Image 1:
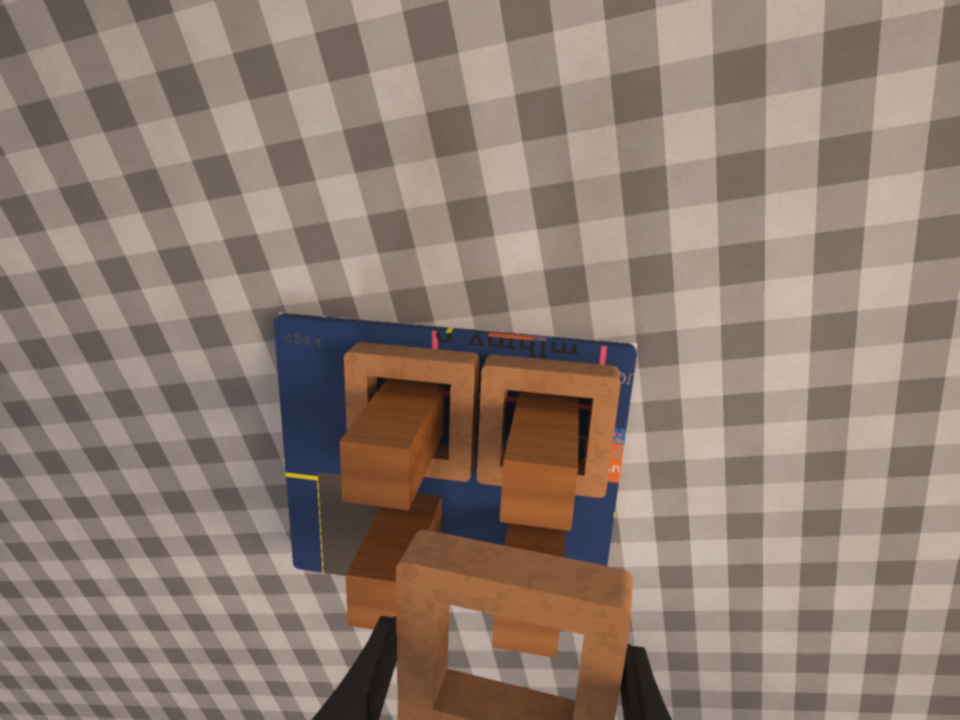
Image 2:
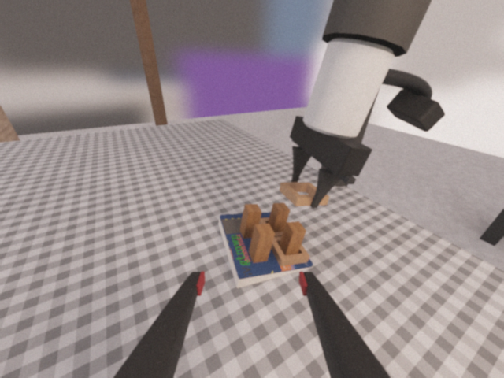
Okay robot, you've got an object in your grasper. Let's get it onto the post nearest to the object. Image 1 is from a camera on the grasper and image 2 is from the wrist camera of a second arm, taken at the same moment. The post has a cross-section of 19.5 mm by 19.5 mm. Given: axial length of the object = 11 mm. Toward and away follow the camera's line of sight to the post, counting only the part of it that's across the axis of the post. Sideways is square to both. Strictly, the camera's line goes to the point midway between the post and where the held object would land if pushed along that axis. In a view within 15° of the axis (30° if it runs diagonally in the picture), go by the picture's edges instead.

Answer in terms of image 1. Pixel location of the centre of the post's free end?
(537, 495)
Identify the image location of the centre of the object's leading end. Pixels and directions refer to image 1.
(513, 633)
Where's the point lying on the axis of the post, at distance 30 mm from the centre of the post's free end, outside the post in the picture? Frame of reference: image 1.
(528, 569)
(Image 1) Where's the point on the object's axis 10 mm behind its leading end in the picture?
(503, 672)
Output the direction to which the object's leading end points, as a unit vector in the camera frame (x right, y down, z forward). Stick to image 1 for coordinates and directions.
[0.25, -0.34, 0.90]
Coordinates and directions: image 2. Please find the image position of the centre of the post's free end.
(296, 226)
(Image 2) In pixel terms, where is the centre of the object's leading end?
(302, 197)
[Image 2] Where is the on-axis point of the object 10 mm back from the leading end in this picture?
(304, 189)
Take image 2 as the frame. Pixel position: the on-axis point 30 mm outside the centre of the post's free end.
(302, 207)
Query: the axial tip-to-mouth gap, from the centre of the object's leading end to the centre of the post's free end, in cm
4.44
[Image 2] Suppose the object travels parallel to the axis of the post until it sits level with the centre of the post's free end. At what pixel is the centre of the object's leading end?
(292, 225)
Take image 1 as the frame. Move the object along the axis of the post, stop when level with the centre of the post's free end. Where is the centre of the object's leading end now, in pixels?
(530, 510)
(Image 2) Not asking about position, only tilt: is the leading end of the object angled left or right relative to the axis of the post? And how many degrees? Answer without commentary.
4.0° right
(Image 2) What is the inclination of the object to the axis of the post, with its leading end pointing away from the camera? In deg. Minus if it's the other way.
-4.2
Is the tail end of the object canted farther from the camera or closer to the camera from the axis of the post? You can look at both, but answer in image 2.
farther
